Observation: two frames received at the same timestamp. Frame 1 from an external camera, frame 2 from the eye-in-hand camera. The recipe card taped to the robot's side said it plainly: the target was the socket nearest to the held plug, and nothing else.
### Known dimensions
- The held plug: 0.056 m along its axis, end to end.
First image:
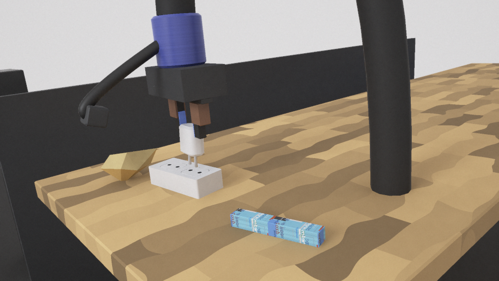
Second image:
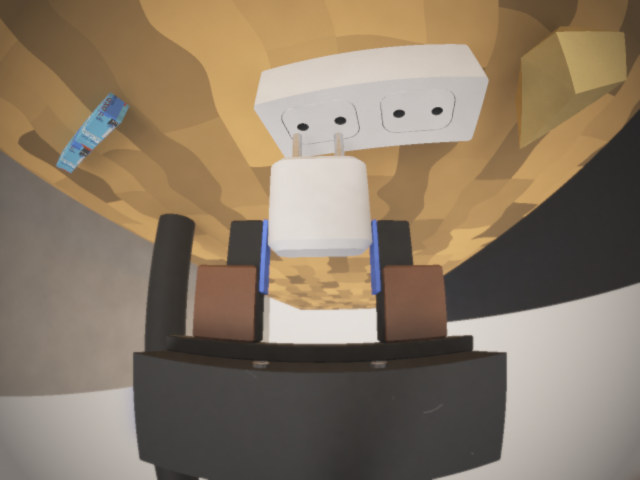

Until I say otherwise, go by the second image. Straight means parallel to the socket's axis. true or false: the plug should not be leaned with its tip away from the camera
false
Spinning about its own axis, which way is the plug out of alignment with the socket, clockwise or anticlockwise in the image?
It's out clockwise.
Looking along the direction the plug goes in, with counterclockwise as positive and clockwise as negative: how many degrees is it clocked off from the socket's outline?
-14°
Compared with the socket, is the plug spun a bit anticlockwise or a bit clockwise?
clockwise
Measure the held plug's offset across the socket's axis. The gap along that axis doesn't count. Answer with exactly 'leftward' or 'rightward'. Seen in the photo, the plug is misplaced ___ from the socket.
leftward
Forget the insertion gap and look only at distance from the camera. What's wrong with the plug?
Too close to the camera.
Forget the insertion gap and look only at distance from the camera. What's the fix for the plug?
Move it away from the camera.
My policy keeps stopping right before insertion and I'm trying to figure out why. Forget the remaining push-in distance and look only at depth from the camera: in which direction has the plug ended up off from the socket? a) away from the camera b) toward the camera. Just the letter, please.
b
